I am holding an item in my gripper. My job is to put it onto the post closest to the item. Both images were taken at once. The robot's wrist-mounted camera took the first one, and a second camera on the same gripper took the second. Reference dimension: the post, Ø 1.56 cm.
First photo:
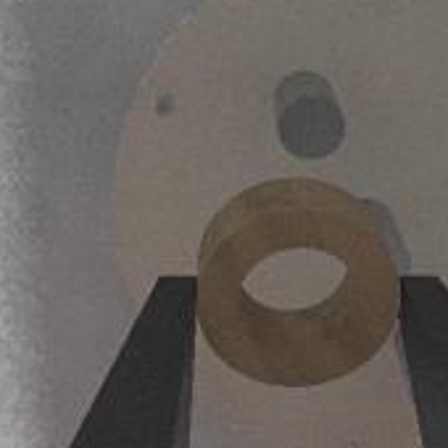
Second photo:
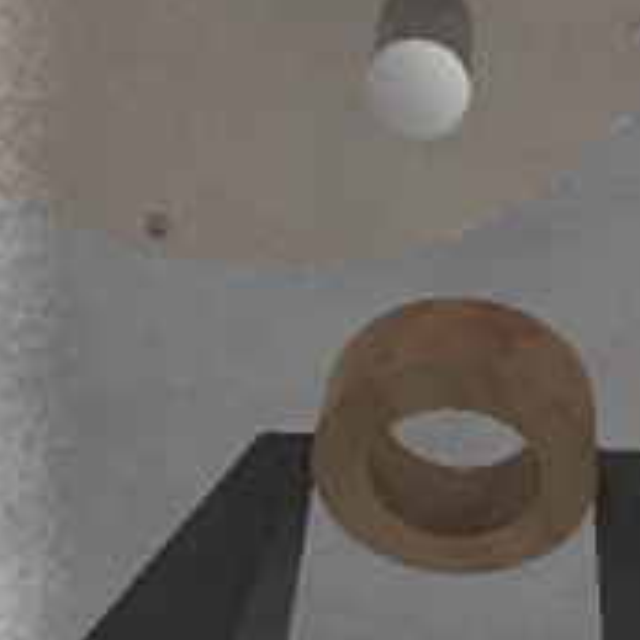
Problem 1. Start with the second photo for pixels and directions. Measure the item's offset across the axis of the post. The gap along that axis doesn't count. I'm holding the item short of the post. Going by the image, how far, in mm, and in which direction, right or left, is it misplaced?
9 mm, right
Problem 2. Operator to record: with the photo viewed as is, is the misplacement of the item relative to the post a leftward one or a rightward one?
Rightward
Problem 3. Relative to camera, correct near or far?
Near
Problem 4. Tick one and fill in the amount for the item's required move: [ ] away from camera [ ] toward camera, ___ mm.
Toward camera, 1 mm
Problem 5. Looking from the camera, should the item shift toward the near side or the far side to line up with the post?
Near side
